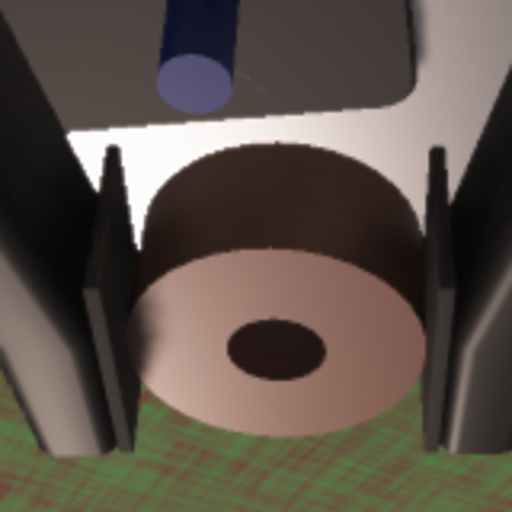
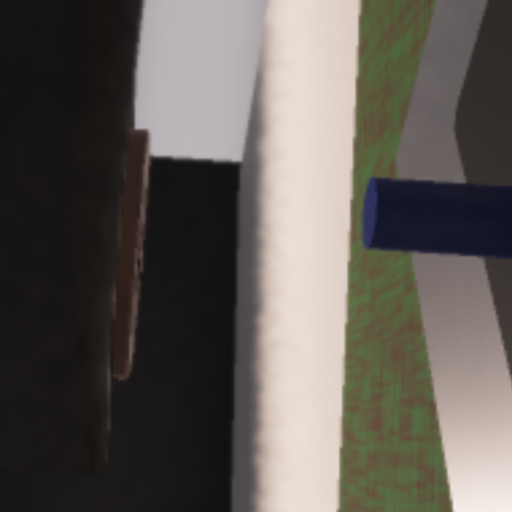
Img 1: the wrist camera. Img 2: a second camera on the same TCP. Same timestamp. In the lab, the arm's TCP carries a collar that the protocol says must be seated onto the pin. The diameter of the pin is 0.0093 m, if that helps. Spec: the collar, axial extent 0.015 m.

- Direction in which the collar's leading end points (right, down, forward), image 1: [0.00, -0.78, 0.63]
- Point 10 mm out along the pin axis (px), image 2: (291, 207)
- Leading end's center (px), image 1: (283, 243)
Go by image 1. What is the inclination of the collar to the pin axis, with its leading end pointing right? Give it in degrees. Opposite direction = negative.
+1
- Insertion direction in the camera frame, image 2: [1.00, 0.07, -0.02]
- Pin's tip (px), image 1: (194, 84)
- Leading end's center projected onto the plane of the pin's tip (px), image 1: (289, 68)
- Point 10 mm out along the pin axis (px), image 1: (188, 140)
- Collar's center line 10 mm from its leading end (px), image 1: (278, 315)
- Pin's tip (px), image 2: (369, 213)
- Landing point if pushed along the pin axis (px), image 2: (379, 271)
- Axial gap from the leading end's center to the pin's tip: 29.0 mm
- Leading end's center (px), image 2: (139, 254)
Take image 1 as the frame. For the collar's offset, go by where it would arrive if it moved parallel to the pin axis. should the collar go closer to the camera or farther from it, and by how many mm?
farther from the camera, 3.9 mm
